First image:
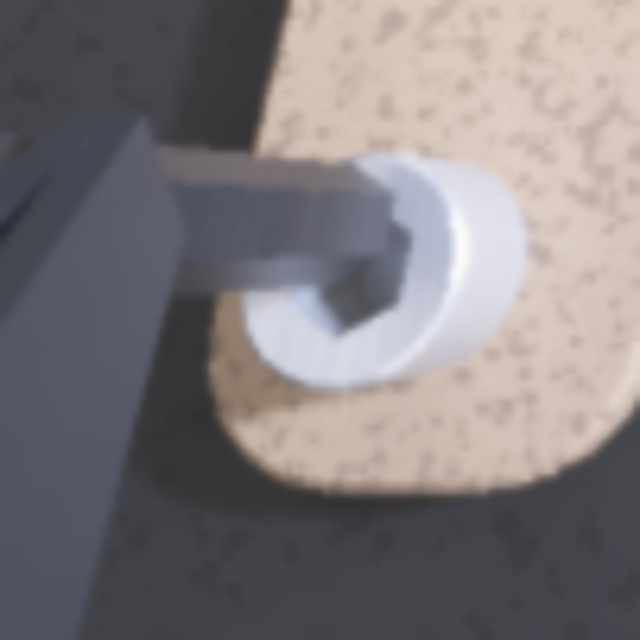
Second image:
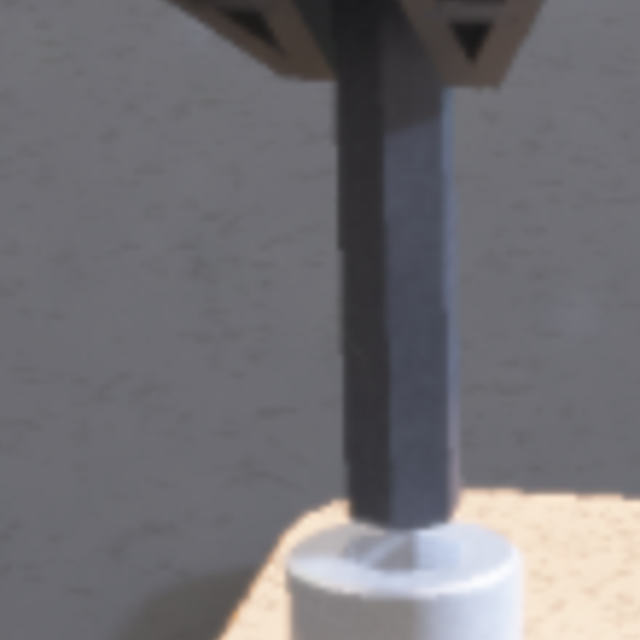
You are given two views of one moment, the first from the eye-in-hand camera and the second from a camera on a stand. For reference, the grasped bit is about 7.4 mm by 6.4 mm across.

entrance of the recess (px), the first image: (350, 268)
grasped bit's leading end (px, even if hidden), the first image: (343, 224)
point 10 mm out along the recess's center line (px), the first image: (262, 271)
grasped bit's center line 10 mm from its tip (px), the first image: (253, 222)
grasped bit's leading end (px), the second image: (404, 516)
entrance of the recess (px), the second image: (402, 552)
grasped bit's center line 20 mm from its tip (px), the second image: (396, 191)
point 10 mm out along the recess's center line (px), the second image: (399, 391)
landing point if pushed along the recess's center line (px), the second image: (404, 537)
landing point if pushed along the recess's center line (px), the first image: (354, 224)
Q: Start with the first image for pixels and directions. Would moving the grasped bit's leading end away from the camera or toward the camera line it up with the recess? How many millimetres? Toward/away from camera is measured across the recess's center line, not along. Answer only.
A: 0 mm
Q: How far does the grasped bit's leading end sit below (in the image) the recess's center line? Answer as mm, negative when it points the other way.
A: -3
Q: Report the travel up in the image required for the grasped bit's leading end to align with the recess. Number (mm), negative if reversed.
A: -3
